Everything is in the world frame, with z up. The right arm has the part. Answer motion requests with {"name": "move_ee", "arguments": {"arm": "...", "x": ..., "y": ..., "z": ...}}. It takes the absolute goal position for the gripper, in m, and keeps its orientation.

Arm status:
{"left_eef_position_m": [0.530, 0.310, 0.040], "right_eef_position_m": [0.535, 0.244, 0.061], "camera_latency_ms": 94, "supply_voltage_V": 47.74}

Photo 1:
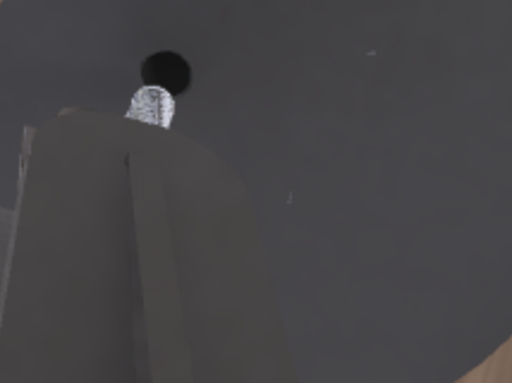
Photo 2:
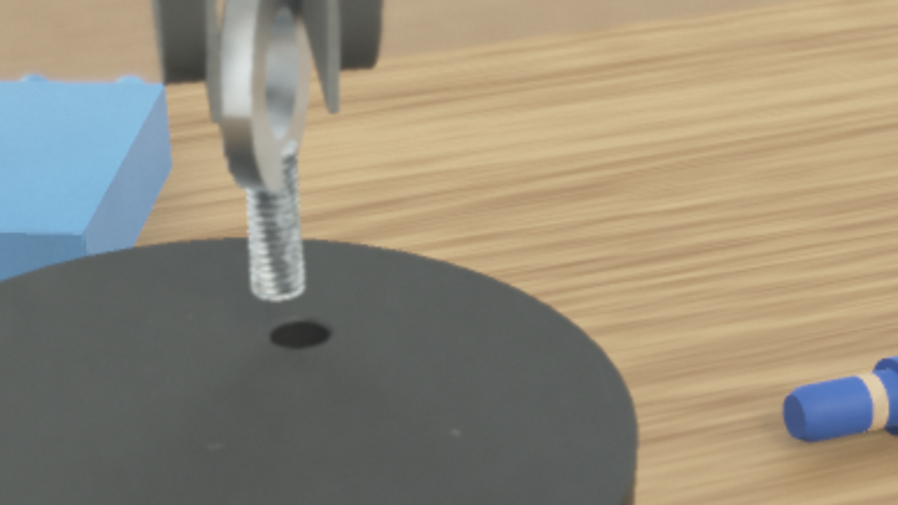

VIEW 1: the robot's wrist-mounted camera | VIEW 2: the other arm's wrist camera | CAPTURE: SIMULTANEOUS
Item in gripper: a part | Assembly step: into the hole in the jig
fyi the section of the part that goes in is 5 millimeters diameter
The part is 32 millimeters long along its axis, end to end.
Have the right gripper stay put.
{"name": "move_ee", "arguments": {"arm": "right", "x": 0.535, "y": 0.244, "z": 0.061}}
